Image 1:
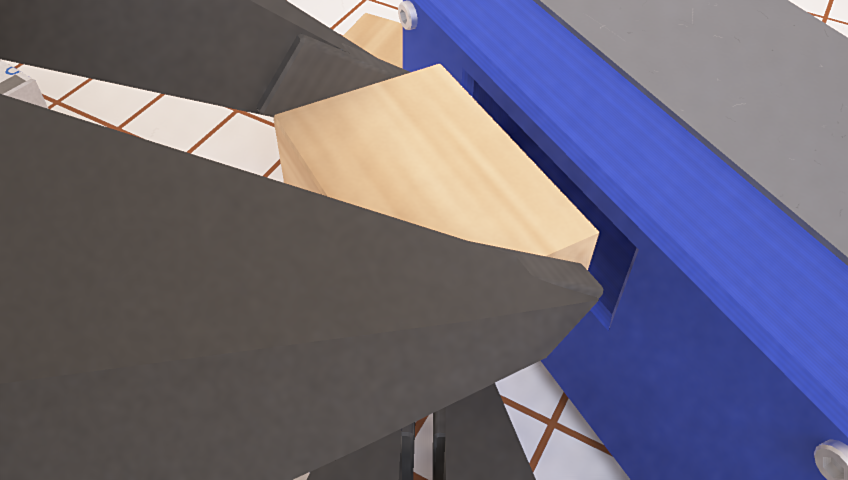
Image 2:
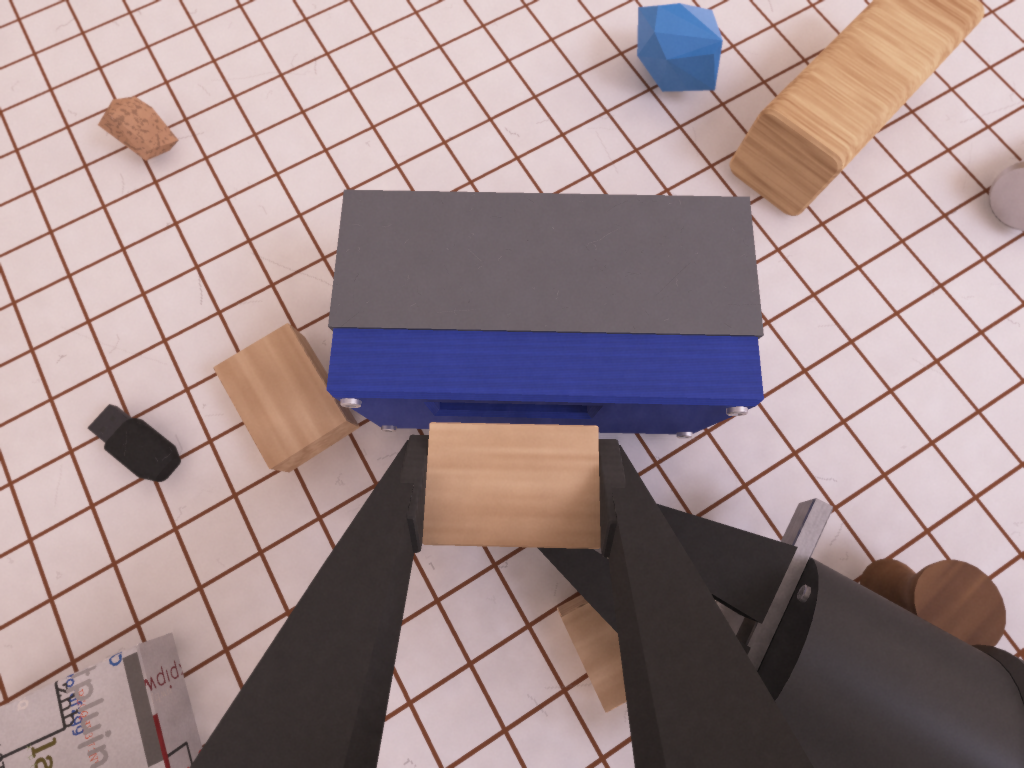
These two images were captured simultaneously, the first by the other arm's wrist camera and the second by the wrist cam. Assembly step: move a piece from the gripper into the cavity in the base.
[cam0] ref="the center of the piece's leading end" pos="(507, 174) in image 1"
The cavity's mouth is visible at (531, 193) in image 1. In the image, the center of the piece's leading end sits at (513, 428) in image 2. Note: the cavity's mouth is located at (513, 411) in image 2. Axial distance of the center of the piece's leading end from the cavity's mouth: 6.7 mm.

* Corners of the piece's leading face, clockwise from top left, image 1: (442, 66), (598, 231), (579, 295), (439, 132)
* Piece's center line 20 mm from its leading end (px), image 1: (405, 213)
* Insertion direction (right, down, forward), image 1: [0.87, -0.35, 0.33]
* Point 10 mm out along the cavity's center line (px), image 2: (512, 442)
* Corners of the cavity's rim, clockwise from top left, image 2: (430, 403), (596, 406), (587, 418), (439, 414)
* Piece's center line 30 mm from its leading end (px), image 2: (511, 534)
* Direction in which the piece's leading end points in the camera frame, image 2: [0.02, -0.97, 0.25]
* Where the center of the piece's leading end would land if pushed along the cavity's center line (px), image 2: (514, 405)
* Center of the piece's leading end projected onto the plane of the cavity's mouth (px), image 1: (539, 162)

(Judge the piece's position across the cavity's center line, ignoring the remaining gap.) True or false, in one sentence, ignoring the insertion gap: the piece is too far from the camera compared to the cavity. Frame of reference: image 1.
False, it is not too far from the camera.

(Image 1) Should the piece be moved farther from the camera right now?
Yes
